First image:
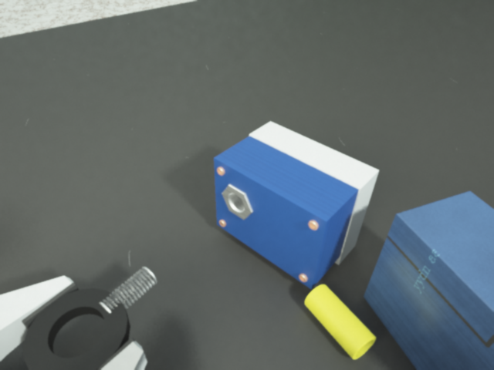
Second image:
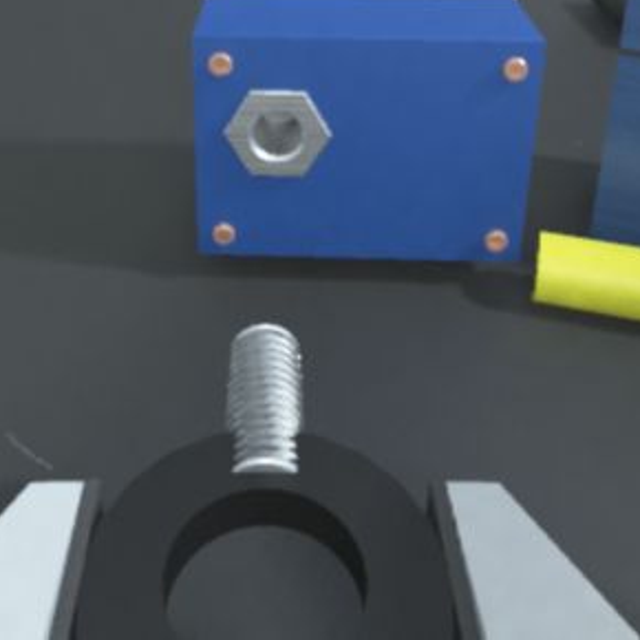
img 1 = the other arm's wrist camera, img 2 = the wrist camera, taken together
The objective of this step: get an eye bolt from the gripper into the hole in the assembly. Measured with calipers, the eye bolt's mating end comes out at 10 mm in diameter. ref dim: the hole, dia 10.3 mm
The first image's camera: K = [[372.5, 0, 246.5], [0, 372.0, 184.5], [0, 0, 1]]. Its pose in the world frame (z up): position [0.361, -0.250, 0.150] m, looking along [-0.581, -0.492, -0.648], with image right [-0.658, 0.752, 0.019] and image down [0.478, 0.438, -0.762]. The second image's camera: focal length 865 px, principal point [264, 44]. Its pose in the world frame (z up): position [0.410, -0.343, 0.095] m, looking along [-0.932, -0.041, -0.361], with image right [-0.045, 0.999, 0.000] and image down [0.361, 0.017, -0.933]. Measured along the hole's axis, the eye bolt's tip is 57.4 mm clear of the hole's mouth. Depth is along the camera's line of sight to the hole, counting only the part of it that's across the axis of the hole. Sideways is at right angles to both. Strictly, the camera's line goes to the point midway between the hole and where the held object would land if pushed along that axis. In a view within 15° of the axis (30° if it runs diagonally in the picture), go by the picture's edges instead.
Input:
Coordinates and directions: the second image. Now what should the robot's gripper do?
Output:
Swing the eye bolt's back end 3° to the left, pivoting on its tip. Shift the eye bolt 4.5 mm nearer to the camera. Then guide it straight in.
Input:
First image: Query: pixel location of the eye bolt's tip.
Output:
[150, 274]
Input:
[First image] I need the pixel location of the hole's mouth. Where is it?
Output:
[236, 202]
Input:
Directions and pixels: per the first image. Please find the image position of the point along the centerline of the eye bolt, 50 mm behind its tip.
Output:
[44, 363]
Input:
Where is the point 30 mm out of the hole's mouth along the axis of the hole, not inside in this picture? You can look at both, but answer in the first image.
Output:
[194, 234]
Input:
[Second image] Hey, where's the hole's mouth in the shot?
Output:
[277, 135]
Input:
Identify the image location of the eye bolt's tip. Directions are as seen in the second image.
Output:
[264, 350]
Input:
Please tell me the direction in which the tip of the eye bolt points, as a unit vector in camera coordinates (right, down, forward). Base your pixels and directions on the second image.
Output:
[0.00, -0.38, 0.92]
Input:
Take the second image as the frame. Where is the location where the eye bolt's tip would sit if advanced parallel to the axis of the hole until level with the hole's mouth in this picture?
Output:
[277, 155]
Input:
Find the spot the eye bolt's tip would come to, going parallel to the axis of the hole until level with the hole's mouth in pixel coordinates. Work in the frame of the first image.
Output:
[236, 209]
